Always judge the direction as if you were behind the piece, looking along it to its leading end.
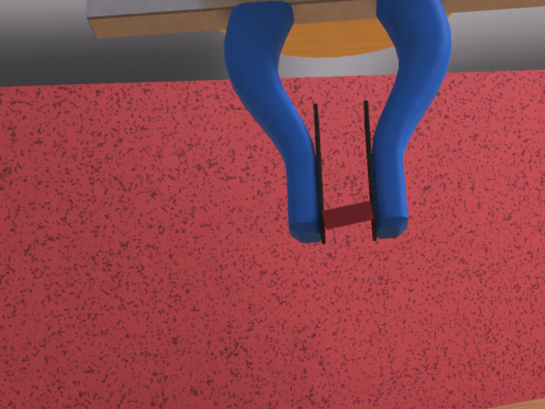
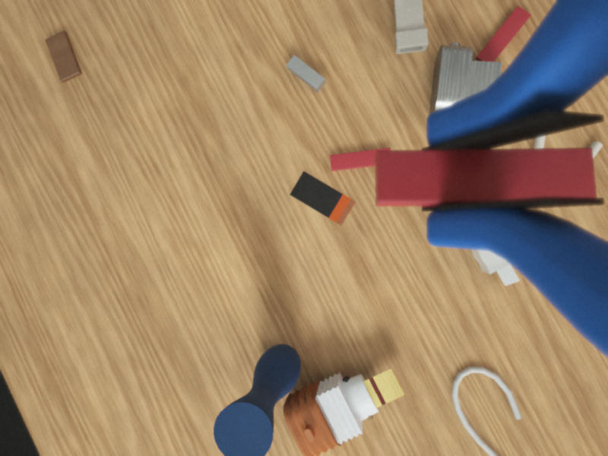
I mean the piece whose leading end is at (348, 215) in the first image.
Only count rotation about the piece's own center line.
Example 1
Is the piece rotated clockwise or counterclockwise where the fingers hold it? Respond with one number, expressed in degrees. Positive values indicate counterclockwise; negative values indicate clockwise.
-9

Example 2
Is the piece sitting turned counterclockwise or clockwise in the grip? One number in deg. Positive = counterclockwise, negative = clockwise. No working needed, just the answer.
-9
